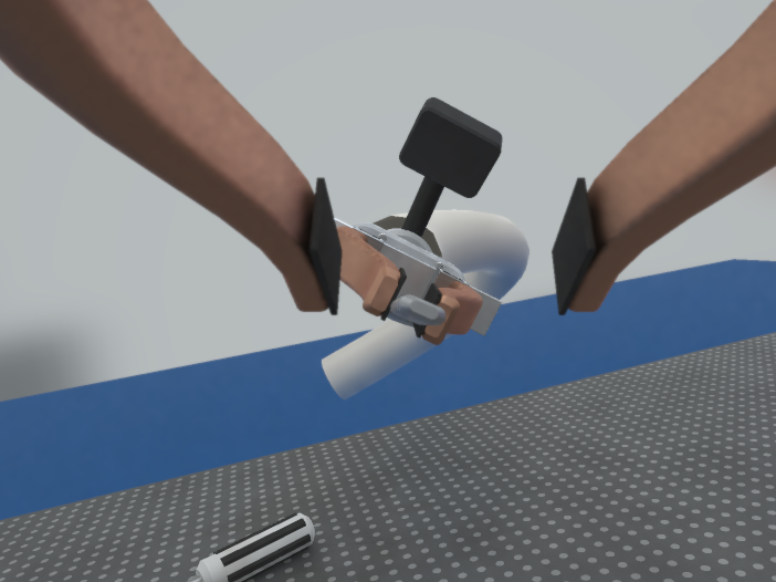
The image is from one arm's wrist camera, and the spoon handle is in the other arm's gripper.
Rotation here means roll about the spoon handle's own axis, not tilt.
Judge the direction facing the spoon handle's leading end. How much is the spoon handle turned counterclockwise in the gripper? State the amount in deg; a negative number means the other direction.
3
